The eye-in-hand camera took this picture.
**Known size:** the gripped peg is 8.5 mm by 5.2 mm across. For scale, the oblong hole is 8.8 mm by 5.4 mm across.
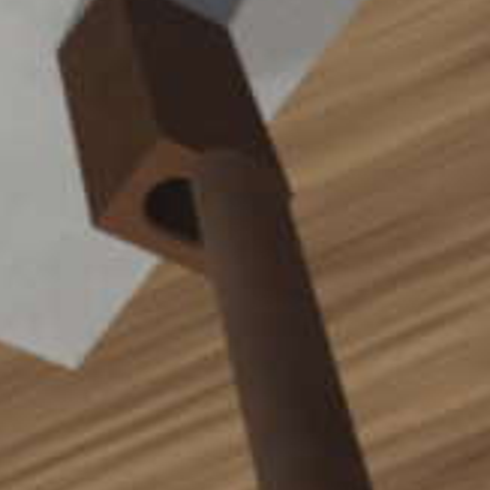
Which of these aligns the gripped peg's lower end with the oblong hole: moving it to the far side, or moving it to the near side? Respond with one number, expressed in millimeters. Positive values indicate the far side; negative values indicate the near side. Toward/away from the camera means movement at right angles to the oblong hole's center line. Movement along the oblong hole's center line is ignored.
4
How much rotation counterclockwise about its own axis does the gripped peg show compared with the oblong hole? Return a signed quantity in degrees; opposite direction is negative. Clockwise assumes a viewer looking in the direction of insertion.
-4
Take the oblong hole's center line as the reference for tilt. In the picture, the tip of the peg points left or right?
right
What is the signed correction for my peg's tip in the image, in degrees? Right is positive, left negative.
-3°
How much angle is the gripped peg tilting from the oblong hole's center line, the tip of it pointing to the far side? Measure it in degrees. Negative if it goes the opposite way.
-3
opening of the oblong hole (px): [193, 212]
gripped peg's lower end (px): [236, 179]
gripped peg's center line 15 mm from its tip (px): [271, 317]
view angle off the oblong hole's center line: 41°
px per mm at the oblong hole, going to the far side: 9.2
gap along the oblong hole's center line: 2 mm
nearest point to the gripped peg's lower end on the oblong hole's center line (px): [198, 230]
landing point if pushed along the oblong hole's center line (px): [230, 162]
